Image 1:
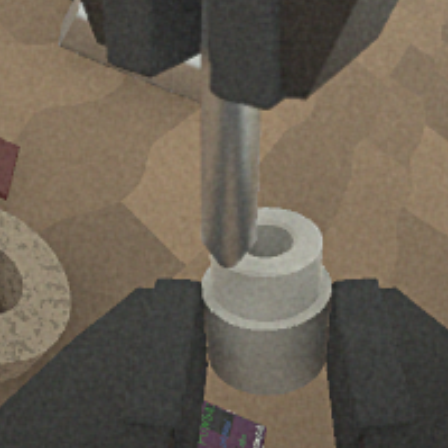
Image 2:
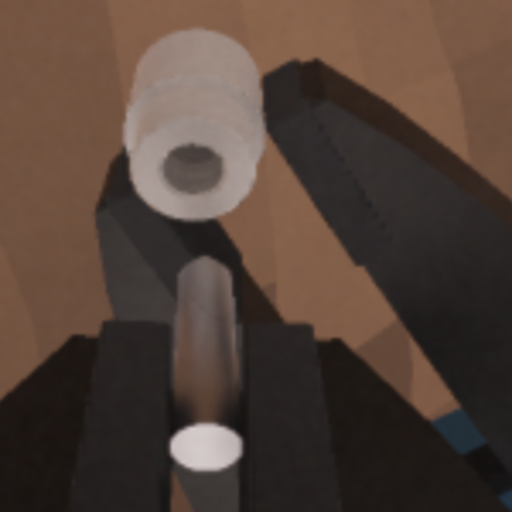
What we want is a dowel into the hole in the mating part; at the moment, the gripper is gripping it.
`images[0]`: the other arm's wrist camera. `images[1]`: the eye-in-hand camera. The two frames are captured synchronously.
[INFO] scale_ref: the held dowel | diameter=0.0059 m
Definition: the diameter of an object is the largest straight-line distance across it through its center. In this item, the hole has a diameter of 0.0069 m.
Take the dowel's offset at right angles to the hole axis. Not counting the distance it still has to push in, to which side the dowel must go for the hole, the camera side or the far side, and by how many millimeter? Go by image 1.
To the far side, 10 mm.
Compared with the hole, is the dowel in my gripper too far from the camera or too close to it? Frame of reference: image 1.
It's too close to the camera.
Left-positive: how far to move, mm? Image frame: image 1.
-4 mm
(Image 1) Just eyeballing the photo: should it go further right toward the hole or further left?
It should go further right.
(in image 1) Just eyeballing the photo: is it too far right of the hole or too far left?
It's too far left.
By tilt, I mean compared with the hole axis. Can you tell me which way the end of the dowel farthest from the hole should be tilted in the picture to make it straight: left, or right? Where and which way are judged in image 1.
Left
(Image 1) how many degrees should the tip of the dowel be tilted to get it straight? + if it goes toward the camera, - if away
-3°
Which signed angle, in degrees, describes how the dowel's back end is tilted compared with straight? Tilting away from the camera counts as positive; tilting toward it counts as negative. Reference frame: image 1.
+3°
